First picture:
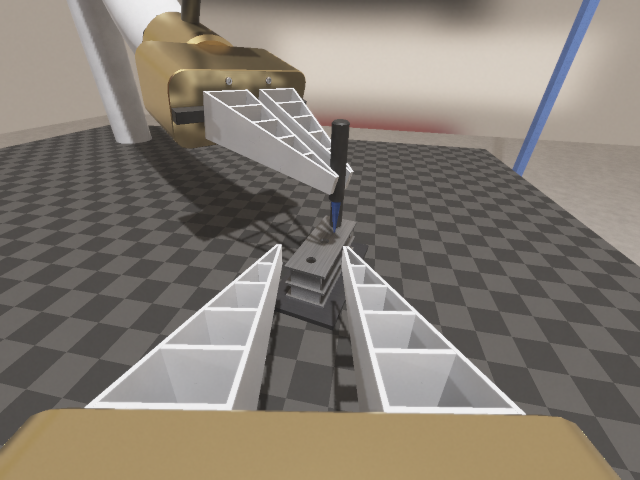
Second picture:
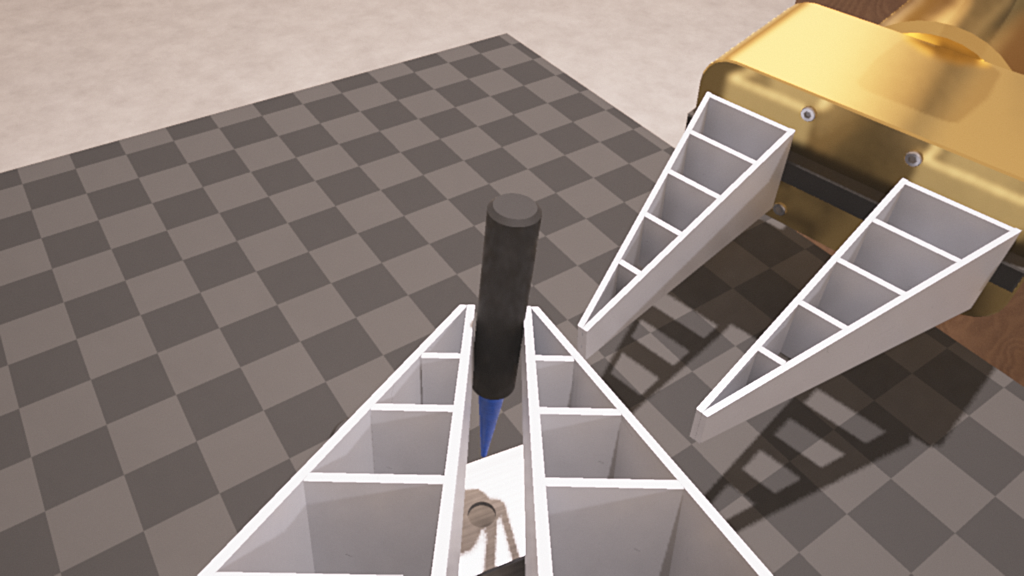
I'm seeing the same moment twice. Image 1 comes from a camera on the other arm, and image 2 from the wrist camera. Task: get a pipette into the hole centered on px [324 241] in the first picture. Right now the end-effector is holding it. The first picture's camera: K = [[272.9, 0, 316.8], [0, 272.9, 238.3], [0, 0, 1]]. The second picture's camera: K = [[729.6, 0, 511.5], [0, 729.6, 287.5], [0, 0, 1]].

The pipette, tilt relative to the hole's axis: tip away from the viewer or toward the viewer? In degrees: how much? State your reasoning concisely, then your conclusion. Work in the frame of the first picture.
Tip at (334, 232)
50 mm back along its center line: (338, 166)
If it were straight, that would be at (339, 163)
The difference has a component of 2.1 px toward the viewer
At about 0.49 px/mm, that's 2.1 / 0.49 = 4.3 mm
Its back end leans asin(4.3 / 50) = 5° that way, so its tip points away from the viewer
Answer: Away, 5°

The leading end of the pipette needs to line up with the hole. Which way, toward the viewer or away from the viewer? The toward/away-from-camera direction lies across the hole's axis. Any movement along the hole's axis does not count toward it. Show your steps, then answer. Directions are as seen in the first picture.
The first picture: tip at (334, 232), hole at (324, 241)
The second picture: tip at (483, 455), hole at (481, 514)
Let g be the gap along the axis, d the offset away from the first picture's camera, and s the offset to the right in the first picture
s ≈ 7.0 mm
In the first picture it looks 6.9 mm out along the axis: 0.84 g + 0.54 d - 0.01 s = 6.9
In the second picture it looks 14.2 mm out along the axis: 0.48 g - 0.56 d + 0.68 s = 14.2
Solving: g = 12.3 mm, d = -6.3 mm
Answer: Away
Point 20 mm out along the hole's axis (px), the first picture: (325, 218)
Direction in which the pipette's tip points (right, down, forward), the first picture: [-0.01, 0.80, 0.61]
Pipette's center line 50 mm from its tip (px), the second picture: (501, 311)
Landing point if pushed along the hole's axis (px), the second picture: (483, 481)
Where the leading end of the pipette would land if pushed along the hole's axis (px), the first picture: (333, 246)
